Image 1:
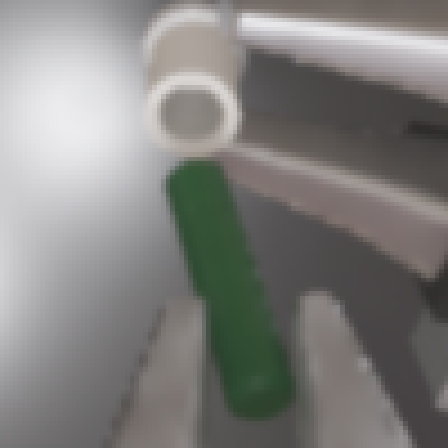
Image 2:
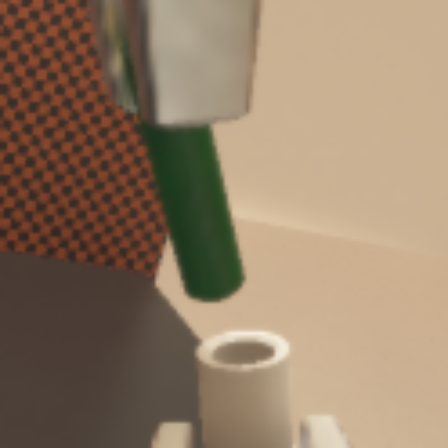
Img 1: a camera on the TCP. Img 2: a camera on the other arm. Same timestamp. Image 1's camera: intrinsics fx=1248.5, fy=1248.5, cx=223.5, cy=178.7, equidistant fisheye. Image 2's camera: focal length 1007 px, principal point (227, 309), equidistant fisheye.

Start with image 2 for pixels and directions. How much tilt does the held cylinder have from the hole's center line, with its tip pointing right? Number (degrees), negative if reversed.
8
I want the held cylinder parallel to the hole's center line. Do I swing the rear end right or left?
Right
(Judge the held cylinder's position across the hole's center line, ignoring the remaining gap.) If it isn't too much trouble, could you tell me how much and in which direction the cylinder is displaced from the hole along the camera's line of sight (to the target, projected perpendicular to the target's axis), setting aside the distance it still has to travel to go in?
2 mm toward the camera
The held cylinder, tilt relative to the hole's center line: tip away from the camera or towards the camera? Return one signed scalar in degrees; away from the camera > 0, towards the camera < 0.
17
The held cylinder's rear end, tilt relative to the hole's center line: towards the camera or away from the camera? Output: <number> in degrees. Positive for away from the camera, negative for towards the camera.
-17
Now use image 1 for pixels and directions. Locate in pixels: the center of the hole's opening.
(191, 116)
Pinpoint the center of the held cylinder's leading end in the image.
(193, 175)
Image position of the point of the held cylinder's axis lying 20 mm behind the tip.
(225, 280)
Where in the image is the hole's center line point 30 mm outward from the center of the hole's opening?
(187, 229)
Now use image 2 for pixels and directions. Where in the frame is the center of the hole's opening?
(242, 349)
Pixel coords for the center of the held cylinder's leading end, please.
(215, 287)
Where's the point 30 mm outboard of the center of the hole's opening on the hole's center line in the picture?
(232, 153)
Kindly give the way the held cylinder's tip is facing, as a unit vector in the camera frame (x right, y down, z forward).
[0.19, 0.77, 0.62]
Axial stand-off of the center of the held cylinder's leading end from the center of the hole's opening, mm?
11 mm
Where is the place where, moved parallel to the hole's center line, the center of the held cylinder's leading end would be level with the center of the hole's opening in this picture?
(220, 355)
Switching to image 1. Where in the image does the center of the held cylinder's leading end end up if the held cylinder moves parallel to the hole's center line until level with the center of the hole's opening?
(194, 138)
